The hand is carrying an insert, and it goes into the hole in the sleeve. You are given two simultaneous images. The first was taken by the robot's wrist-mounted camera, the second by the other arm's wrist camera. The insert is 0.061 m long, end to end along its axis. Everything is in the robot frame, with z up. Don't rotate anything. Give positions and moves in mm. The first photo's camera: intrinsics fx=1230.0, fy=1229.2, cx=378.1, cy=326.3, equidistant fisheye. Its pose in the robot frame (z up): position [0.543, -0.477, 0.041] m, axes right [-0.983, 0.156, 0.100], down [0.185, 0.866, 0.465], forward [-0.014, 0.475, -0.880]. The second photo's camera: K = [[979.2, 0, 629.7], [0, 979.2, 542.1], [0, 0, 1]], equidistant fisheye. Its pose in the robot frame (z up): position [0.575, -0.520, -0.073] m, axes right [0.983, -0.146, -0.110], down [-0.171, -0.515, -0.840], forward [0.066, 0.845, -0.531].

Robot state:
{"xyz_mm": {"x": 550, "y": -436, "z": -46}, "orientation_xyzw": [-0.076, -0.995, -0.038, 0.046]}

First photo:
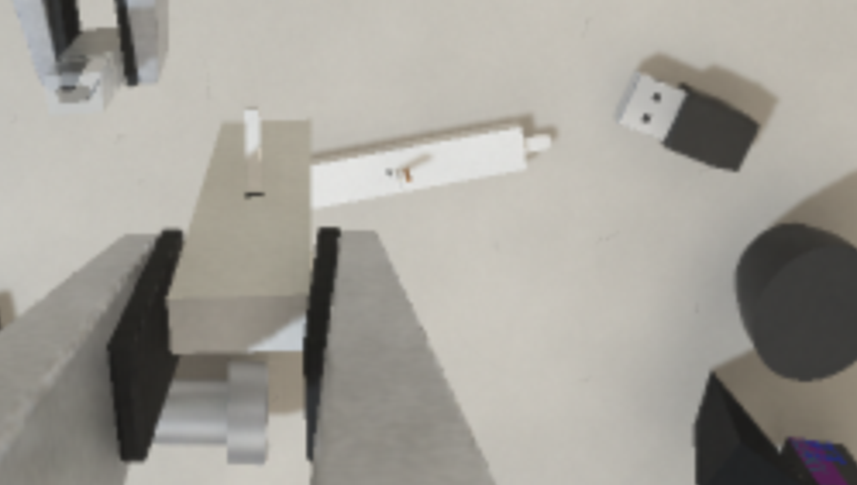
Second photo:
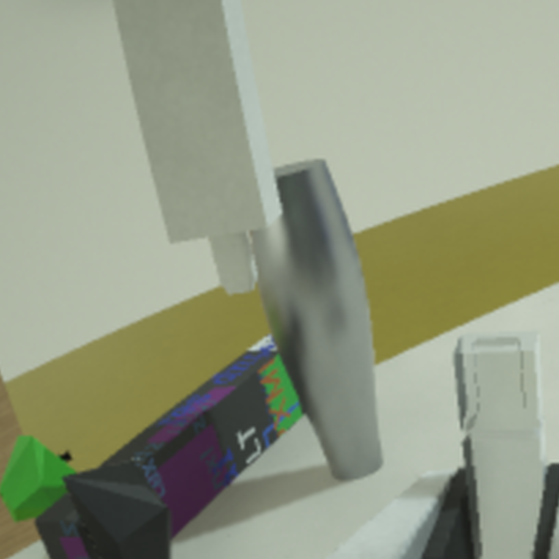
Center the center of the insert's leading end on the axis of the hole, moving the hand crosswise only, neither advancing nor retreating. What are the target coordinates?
{"x": 573, "y": -443, "z": -48}
